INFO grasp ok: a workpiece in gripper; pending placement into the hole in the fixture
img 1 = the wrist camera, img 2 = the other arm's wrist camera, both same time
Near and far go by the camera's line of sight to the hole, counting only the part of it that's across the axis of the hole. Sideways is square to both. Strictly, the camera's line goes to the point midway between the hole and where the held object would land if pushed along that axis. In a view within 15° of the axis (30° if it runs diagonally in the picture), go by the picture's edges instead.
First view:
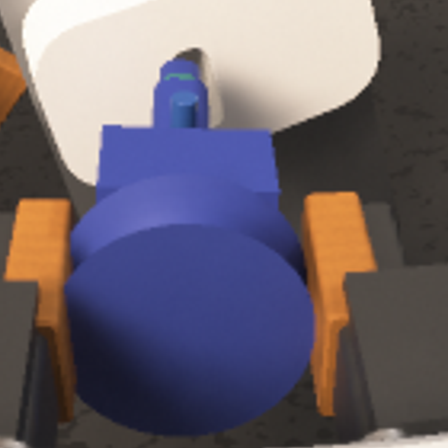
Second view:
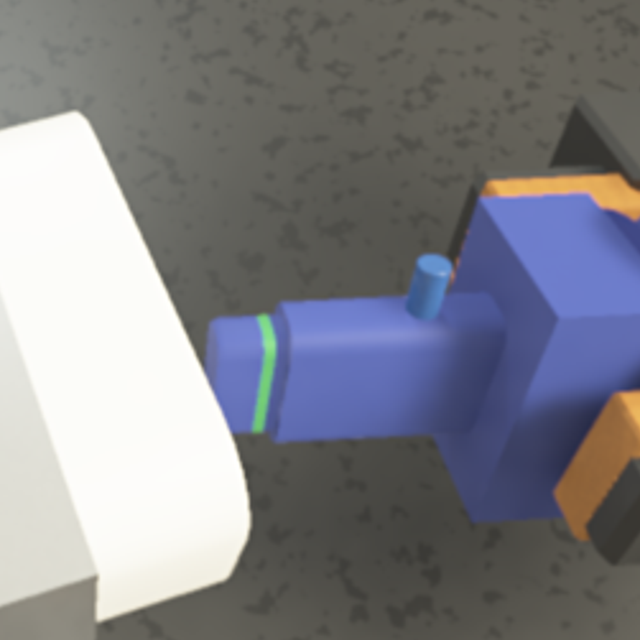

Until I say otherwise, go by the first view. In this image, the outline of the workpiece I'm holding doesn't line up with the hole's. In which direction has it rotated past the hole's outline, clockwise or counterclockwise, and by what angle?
Clockwise, 17°.
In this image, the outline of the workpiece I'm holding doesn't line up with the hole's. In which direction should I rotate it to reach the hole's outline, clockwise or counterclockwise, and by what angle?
Counterclockwise, 17°.
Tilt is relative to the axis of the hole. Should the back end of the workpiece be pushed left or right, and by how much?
Right, 15°
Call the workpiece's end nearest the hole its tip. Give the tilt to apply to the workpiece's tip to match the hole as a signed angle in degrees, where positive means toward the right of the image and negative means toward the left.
-15°
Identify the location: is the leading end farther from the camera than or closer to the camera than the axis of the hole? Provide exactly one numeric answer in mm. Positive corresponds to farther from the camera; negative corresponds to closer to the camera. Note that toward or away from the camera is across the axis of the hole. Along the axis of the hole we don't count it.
-4
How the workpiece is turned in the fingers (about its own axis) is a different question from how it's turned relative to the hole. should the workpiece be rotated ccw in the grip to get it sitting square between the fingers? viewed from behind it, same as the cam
yes
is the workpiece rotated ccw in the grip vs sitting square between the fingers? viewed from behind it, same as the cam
no
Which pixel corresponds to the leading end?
[178, 99]
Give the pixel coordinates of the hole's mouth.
[197, 90]
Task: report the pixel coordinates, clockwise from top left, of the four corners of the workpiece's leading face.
[161, 58], [200, 60], [195, 137], [157, 136]
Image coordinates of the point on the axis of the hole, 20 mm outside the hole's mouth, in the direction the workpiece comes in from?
[231, 147]
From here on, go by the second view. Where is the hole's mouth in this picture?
[152, 373]
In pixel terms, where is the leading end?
[209, 377]
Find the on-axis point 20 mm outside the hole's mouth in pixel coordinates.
[291, 332]
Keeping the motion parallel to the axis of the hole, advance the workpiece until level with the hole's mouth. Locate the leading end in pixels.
[166, 390]
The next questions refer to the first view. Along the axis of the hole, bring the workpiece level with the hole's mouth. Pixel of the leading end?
[169, 83]
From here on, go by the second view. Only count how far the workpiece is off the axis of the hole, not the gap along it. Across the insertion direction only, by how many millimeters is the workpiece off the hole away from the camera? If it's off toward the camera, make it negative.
-5 mm
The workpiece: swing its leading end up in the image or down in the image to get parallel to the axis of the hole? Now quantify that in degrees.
Down, 14°
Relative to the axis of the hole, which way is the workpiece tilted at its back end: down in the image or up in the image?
Down
